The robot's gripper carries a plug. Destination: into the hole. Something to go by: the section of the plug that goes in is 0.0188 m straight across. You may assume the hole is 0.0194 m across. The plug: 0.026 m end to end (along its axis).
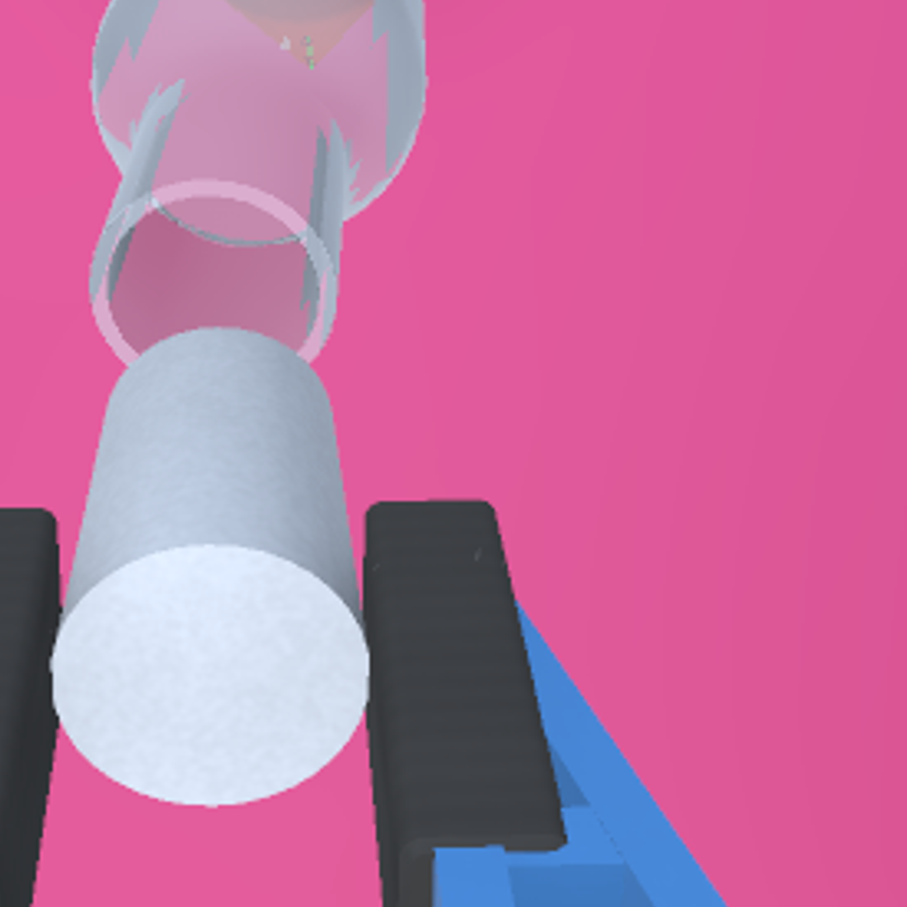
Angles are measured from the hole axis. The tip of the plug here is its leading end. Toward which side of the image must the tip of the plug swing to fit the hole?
Right
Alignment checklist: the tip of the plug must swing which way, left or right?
right
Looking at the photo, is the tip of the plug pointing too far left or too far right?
It's pointing too far left.
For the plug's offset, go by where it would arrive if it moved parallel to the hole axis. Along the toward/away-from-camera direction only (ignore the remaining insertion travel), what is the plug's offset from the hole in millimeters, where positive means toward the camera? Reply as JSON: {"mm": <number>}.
{"mm": 1}
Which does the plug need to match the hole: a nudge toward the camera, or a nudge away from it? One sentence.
It needs a nudge away from the camera.
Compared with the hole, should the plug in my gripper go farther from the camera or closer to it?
It should go farther from the camera.
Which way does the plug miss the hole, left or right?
right
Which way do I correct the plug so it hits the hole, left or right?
left
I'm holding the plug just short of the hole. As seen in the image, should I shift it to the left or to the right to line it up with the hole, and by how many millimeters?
To the left, 3 mm
